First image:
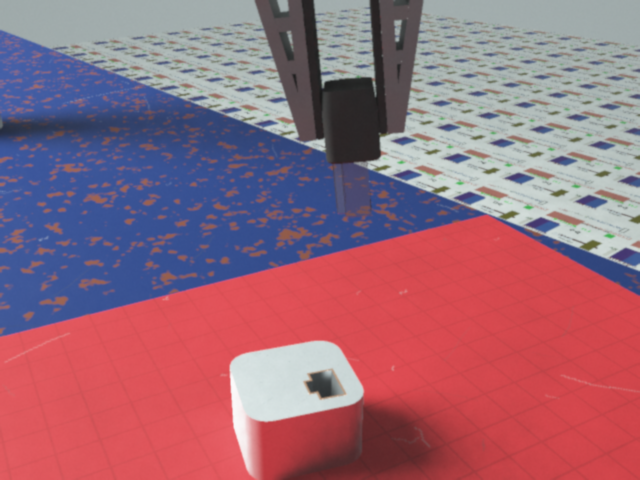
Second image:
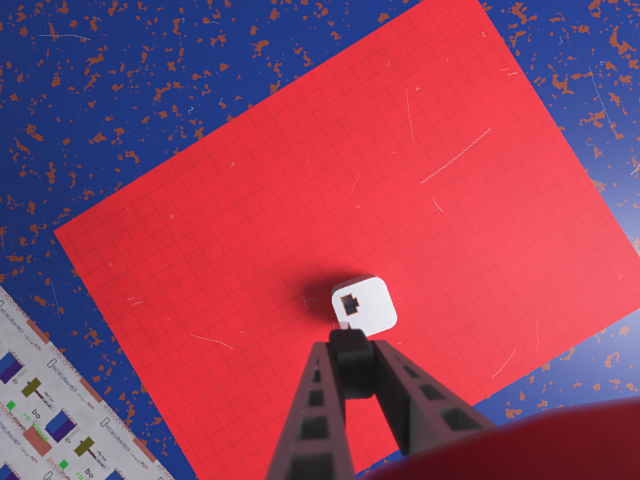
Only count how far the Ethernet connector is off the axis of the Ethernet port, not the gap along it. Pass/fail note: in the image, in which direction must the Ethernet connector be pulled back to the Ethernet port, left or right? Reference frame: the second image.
Right
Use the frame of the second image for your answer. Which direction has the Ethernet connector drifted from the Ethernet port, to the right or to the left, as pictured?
It has drifted to the left.
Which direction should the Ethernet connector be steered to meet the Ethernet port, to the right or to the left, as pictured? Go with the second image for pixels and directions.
It should be steered to the right.
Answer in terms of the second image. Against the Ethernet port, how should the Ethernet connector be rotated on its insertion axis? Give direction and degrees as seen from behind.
Anticlockwise 20°
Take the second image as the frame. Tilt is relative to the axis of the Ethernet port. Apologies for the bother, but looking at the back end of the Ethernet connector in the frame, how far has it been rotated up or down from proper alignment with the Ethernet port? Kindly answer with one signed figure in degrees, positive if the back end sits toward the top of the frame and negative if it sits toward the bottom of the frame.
-3°
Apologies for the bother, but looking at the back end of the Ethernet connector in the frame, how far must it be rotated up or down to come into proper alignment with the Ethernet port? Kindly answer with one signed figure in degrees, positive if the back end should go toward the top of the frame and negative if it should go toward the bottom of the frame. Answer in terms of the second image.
+3°
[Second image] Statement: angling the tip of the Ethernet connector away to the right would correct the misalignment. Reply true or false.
true
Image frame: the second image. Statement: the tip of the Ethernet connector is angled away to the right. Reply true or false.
false
